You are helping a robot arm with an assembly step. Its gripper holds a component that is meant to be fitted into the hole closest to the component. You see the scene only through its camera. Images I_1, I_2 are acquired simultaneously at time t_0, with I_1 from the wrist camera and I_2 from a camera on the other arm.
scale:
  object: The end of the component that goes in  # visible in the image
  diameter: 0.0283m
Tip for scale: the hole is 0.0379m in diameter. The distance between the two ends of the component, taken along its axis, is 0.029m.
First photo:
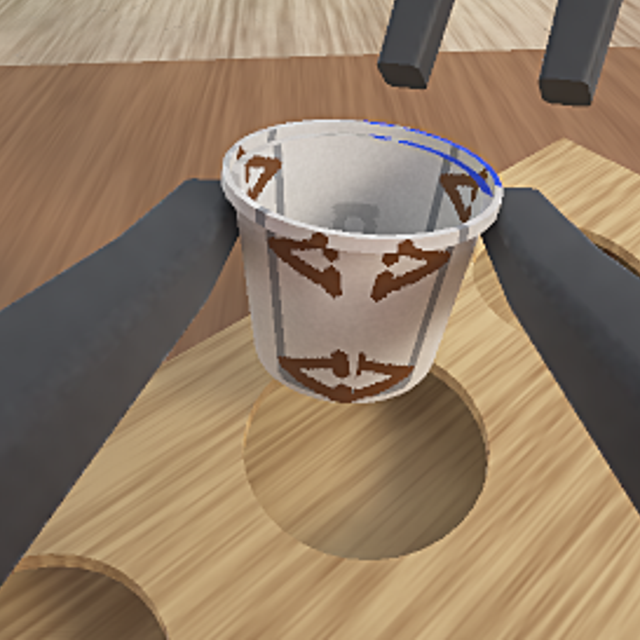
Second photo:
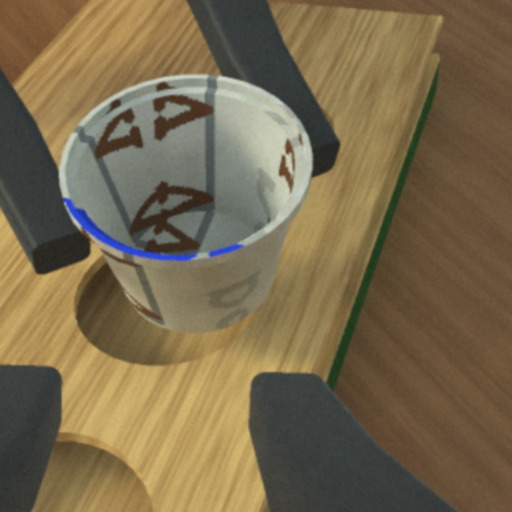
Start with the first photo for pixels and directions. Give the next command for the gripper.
Tilt the component's back end 2 degrees left and 9 degrees closer to the camera, pivoting on its leading end. Shift the component 4.5 mm right and 8.3 mm closer to the camera. Then push it straight in.
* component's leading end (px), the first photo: (345, 339)
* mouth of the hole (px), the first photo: (367, 436)
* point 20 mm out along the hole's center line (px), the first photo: (375, 340)
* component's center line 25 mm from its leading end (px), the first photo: (361, 196)
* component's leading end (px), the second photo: (198, 268)
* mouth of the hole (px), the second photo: (167, 292)
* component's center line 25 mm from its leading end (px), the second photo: (186, 178)
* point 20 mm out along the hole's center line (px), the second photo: (153, 216)
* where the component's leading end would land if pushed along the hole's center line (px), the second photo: (204, 310)
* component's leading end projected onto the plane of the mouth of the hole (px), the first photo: (342, 390)
